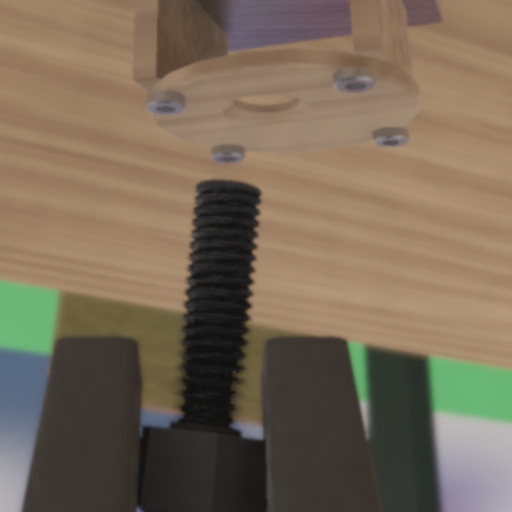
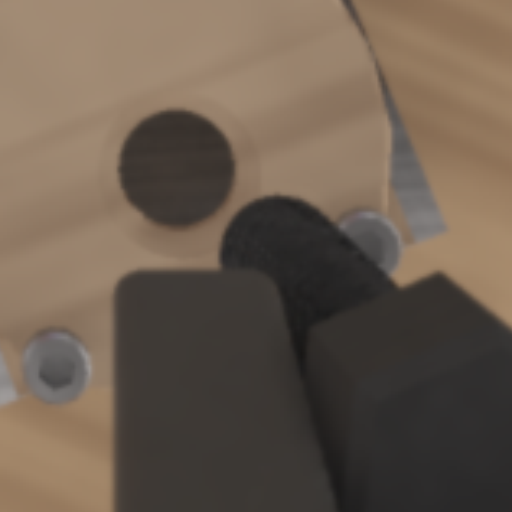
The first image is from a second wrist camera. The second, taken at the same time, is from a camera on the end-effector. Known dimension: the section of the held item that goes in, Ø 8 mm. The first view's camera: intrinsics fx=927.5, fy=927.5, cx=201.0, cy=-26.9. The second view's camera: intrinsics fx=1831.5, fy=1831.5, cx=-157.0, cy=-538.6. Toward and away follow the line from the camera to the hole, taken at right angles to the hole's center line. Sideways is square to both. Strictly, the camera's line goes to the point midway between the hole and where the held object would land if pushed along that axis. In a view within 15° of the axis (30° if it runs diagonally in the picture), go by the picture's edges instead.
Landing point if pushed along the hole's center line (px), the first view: (227, 103)
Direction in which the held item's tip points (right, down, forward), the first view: [0.11, -0.89, 0.45]
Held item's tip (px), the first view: (229, 187)
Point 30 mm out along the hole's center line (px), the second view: (246, 332)
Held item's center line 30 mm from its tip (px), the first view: (200, 479)
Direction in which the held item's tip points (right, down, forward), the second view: [-0.05, 0.12, 0.99]
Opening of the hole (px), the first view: (267, 110)
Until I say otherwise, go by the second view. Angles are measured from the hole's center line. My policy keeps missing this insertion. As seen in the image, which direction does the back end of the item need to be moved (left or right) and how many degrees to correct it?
Left, 6 degrees
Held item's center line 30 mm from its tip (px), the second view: (458, 458)
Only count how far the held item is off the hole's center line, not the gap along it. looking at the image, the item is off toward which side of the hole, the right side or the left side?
the right side
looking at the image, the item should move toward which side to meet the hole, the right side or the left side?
the left side
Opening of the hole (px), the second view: (179, 174)
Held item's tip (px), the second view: (277, 256)
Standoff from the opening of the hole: 10 mm
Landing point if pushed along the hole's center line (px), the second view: (252, 208)
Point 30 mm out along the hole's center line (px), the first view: (275, 374)
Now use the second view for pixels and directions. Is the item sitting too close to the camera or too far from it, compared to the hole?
Too far
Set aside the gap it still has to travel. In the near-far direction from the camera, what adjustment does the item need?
Move it nearer the camera.
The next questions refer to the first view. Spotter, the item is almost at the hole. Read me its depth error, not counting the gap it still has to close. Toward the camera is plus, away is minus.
+3 mm
